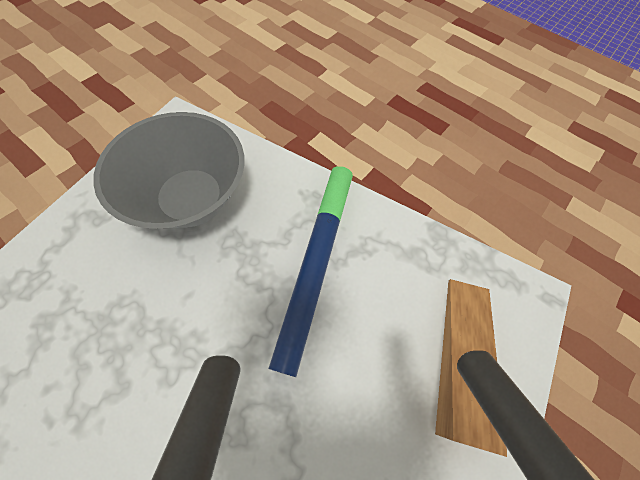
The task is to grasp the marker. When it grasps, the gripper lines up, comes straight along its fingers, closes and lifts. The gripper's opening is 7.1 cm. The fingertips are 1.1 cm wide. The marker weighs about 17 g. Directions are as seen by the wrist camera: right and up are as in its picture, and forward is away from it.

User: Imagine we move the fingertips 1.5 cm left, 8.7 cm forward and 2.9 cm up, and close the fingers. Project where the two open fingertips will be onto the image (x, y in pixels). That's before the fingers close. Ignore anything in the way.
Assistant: (253, 258) and (369, 258)

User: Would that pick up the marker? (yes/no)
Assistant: no

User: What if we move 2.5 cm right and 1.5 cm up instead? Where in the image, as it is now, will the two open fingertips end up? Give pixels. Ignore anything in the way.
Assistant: (318, 316) and (528, 313)
